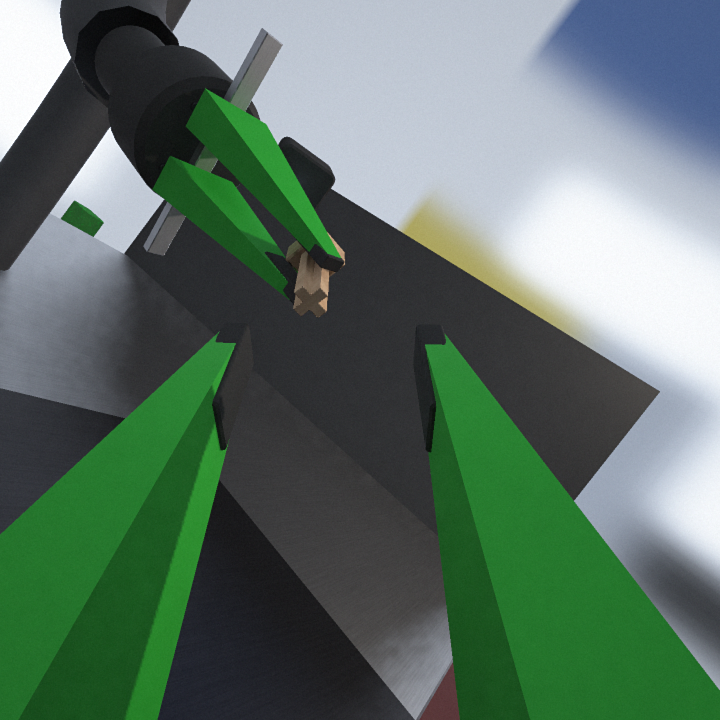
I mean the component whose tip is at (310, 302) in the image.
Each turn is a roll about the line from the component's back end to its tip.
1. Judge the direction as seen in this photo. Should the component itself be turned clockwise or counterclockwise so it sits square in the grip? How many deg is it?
Counterclockwise, 15 degrees

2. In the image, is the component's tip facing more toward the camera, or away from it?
Toward

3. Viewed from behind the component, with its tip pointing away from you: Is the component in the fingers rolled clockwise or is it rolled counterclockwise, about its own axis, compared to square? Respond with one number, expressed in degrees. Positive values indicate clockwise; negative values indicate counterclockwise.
-15

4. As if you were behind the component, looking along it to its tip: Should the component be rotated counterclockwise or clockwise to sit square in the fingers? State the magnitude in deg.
Clockwise, 15 degrees
